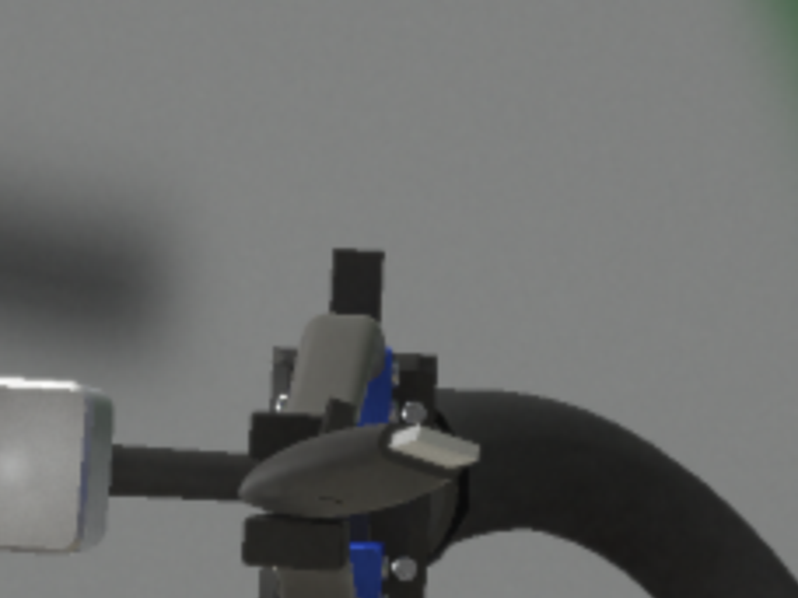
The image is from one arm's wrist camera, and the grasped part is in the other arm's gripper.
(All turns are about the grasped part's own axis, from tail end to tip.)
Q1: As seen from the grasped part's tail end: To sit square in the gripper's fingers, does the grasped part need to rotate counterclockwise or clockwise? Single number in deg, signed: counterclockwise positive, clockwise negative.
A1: -14
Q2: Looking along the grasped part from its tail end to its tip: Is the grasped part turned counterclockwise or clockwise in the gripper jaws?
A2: Counterclockwise
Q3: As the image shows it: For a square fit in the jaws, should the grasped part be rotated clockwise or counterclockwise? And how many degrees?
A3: Counterclockwise, 14°
